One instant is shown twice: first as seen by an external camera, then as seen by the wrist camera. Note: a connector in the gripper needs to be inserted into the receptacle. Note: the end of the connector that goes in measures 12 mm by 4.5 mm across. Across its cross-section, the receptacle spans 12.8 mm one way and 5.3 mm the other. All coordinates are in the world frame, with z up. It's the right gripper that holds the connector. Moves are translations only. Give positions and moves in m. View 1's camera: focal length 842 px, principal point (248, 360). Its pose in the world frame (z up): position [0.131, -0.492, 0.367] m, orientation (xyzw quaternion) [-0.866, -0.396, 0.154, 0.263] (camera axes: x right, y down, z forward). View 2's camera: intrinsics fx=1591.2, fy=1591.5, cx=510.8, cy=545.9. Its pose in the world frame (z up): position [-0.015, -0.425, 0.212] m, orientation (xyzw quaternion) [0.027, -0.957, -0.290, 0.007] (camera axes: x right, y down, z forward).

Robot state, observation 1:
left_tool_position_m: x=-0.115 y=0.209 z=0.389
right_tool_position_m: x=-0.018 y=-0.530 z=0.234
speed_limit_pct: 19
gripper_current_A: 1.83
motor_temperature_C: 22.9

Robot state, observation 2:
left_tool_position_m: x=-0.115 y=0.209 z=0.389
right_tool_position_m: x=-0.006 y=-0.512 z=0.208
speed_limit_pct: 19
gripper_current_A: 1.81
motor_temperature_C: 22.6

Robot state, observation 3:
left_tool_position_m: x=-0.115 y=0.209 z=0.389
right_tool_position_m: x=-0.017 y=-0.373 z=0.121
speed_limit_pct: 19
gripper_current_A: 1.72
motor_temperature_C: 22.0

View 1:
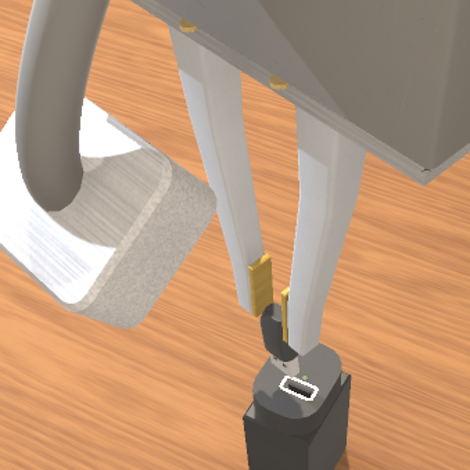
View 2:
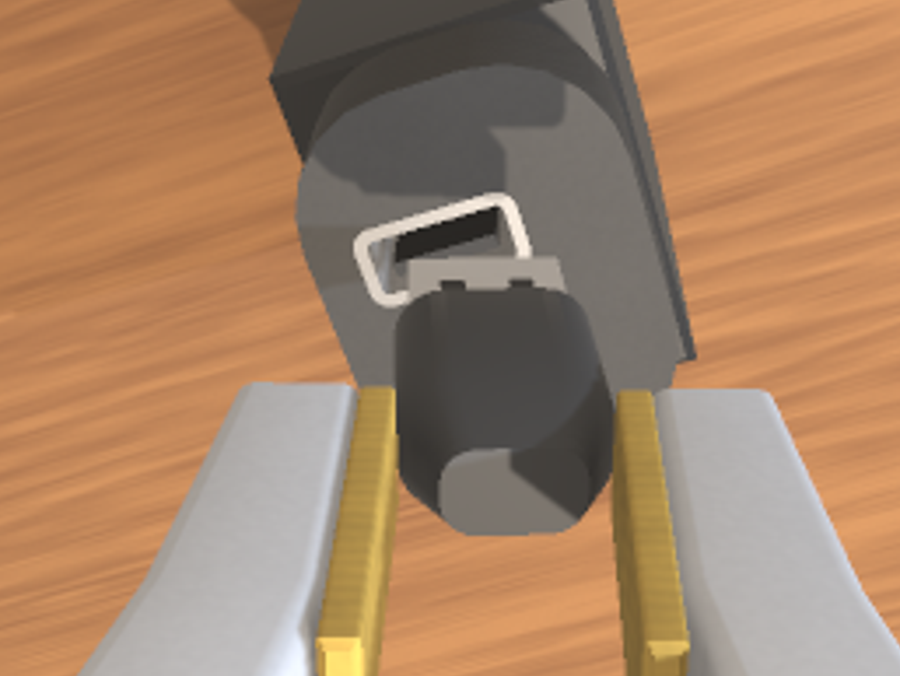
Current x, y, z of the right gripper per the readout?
x=-0.017 y=-0.373 z=0.121
